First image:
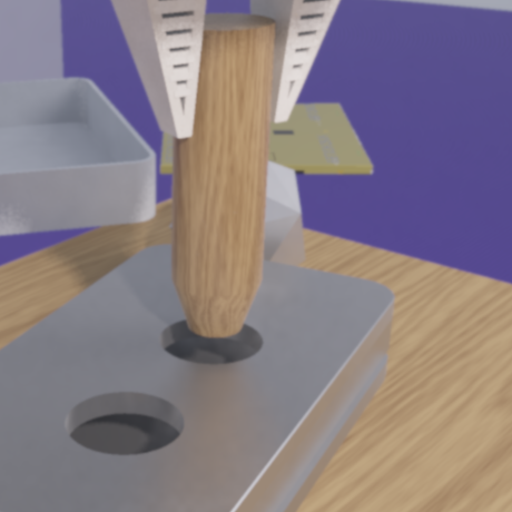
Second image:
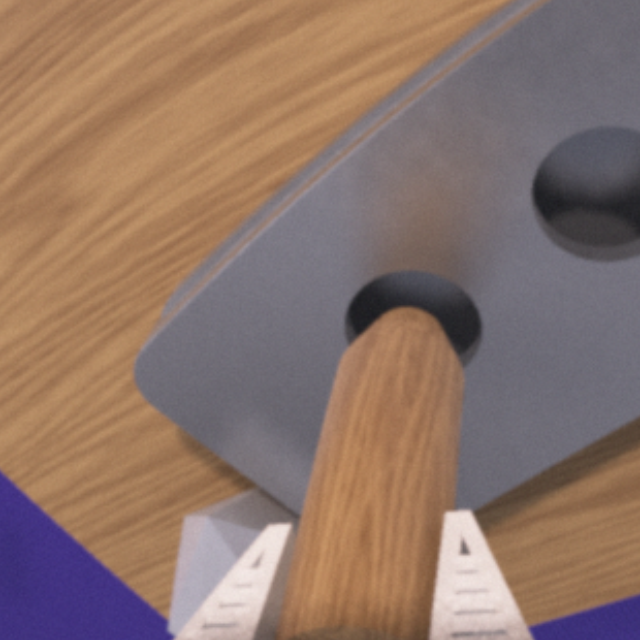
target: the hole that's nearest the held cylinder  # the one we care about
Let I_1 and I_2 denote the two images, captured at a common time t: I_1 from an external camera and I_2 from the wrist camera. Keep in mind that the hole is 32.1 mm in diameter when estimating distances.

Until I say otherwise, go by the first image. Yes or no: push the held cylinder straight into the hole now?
Yes. It's lined up and straight, so guide it straight in.
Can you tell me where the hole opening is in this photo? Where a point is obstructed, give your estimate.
(210, 339)
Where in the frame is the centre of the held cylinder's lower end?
(214, 325)
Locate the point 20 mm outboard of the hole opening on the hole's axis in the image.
(212, 280)
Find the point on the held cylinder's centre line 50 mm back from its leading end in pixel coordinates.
(219, 168)
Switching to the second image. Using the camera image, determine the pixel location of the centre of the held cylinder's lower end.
(408, 337)
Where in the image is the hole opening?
(412, 330)
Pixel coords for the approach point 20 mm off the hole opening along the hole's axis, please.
(404, 381)
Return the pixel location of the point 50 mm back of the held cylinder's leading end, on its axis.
(382, 491)
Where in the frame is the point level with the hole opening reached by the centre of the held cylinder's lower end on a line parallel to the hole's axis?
(410, 324)
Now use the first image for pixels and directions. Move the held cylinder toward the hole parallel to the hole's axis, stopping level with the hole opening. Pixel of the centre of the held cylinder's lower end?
(214, 341)
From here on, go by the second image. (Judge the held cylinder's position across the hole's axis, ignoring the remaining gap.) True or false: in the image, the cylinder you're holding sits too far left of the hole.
True
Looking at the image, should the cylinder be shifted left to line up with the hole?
No
